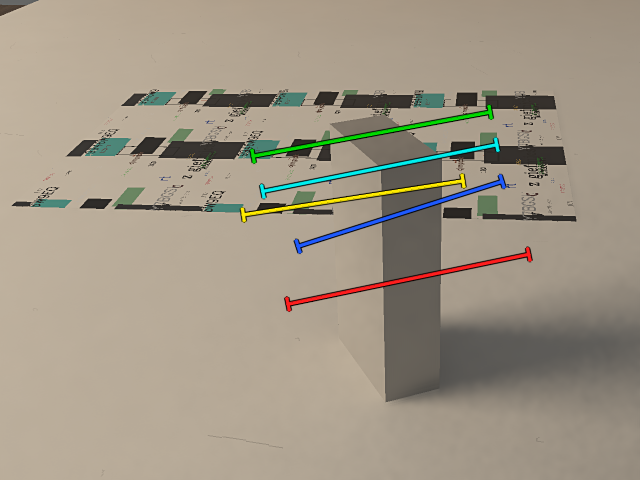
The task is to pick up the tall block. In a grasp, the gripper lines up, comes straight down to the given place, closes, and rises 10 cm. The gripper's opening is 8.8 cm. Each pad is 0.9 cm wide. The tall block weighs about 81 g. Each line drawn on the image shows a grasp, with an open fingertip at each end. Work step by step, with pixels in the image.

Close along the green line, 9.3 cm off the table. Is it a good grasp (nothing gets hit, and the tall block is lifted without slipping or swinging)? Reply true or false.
Open fingertips: [253, 156] and [490, 112]
Way in: clear.
Between the pads: nothing. They close 0.3 cm short of it.
Answer: false
